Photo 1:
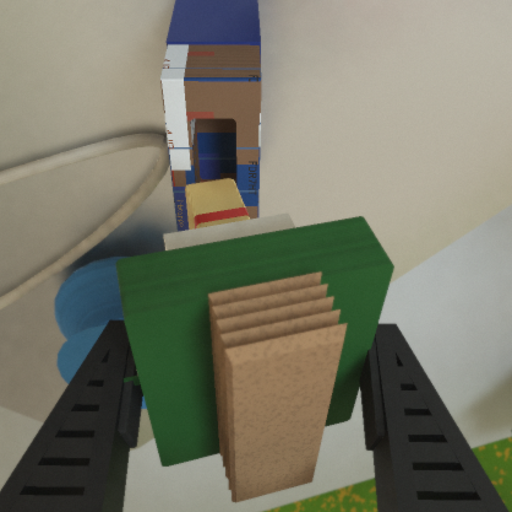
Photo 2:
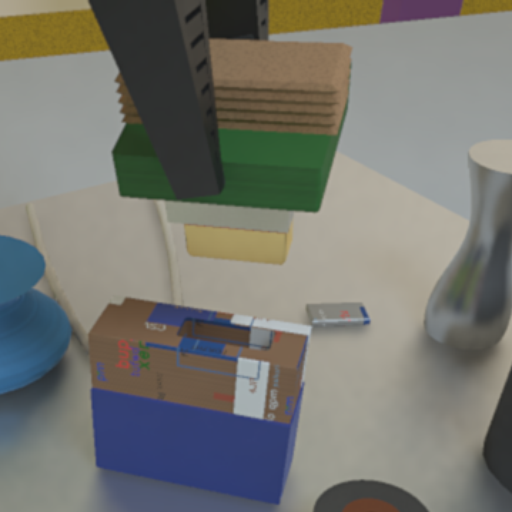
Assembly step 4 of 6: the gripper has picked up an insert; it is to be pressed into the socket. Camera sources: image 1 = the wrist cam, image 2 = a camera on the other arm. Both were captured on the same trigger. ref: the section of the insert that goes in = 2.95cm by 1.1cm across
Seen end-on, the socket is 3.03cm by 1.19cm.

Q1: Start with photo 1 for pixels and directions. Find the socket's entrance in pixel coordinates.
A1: (215, 169)

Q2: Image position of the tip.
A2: (211, 229)

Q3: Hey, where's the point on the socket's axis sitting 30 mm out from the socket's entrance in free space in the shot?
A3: (212, 238)

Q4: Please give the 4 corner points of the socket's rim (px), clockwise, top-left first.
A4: (190, 118), (236, 118), (237, 212), (197, 213)

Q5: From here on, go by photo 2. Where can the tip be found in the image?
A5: (239, 248)

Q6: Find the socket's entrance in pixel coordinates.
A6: (226, 333)

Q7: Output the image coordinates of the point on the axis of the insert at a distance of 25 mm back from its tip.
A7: (236, 173)

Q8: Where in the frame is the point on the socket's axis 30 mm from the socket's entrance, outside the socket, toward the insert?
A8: (232, 245)

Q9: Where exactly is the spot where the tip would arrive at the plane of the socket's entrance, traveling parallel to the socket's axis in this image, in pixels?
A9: (233, 334)

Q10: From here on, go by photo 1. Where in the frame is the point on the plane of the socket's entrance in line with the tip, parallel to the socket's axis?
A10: (215, 161)

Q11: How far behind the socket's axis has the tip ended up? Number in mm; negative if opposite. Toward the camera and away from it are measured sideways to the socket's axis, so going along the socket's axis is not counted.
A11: -2.3

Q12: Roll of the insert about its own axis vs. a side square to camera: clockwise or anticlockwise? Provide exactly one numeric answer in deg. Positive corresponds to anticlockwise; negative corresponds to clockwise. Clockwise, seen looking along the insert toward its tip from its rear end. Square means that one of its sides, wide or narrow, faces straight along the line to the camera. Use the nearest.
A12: -11

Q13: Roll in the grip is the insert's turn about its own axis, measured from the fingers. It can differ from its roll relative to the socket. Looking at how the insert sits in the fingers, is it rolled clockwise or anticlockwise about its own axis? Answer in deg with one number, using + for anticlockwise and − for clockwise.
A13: 0

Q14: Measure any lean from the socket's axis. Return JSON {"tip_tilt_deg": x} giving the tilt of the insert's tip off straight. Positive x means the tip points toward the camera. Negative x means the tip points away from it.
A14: {"tip_tilt_deg": 2}

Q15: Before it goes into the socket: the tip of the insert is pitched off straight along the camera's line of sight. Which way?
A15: Toward the lens
